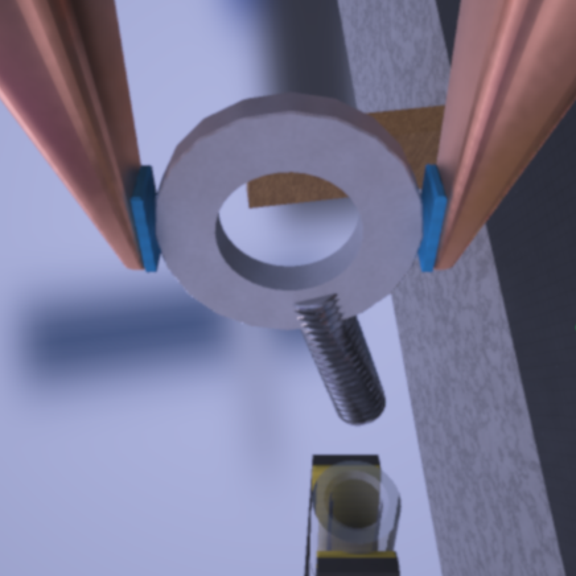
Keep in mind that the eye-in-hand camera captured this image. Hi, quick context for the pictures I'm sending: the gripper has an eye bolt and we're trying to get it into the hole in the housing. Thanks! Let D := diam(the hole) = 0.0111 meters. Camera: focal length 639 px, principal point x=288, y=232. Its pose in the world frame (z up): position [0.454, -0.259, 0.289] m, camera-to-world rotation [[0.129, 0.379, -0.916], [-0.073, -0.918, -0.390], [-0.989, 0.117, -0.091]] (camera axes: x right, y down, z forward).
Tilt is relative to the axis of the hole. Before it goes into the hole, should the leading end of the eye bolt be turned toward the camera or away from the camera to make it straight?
toward

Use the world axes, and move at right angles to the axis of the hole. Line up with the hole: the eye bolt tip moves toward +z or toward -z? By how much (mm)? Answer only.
0.5 mm +z

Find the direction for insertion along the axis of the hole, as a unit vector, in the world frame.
[-0.23, -0.97, 0.04]

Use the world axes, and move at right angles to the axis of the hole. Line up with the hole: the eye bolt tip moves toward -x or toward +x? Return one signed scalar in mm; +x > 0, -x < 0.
4.2

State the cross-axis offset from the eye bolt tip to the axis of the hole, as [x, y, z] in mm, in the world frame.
[4.2, -1.0, 0.5]

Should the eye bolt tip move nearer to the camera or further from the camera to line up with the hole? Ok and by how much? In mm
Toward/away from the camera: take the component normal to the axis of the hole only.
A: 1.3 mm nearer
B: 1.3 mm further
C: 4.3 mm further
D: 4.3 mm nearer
D

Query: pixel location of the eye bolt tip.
x=361, y=404

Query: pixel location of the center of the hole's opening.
x=356, y=499

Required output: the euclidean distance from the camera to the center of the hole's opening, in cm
14.4 cm

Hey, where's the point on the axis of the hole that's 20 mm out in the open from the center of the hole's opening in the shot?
x=362, y=439

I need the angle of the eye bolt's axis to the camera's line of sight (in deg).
39

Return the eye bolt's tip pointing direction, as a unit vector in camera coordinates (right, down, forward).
[0.31, 0.76, 0.57]

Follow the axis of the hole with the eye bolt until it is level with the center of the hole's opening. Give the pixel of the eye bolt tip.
x=354, y=480

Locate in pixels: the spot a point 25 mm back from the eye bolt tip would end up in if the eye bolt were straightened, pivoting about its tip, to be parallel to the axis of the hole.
x=370, y=307

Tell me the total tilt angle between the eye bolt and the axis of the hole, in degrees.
18
